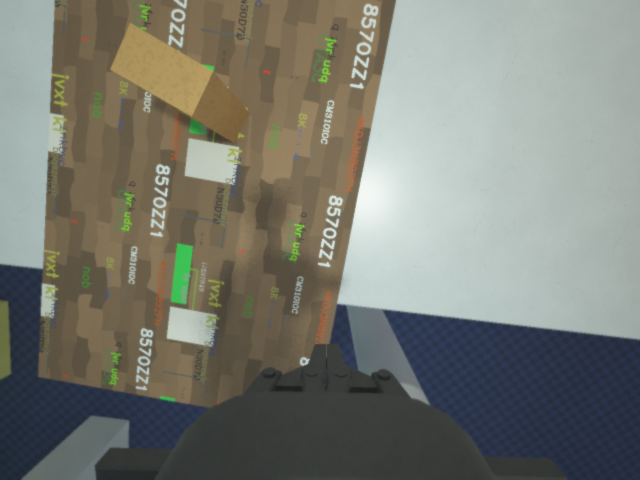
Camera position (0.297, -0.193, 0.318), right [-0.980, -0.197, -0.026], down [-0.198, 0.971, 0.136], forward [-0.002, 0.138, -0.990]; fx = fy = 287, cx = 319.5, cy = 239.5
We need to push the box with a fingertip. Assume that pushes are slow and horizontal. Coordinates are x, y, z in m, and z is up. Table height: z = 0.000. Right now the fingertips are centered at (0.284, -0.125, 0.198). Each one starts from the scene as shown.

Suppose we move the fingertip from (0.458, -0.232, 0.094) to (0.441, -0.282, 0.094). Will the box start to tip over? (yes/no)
yes

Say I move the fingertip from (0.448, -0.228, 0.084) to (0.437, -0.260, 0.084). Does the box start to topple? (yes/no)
yes

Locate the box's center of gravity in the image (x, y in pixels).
(192, 95)
